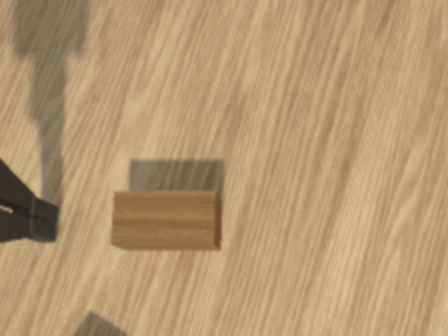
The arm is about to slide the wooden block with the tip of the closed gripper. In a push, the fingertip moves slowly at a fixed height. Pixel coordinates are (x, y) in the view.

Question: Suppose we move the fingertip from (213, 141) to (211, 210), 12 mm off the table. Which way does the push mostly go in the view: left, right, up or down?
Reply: down

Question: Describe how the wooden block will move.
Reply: It slides, and turns clockwise by about 30° (seen from above).
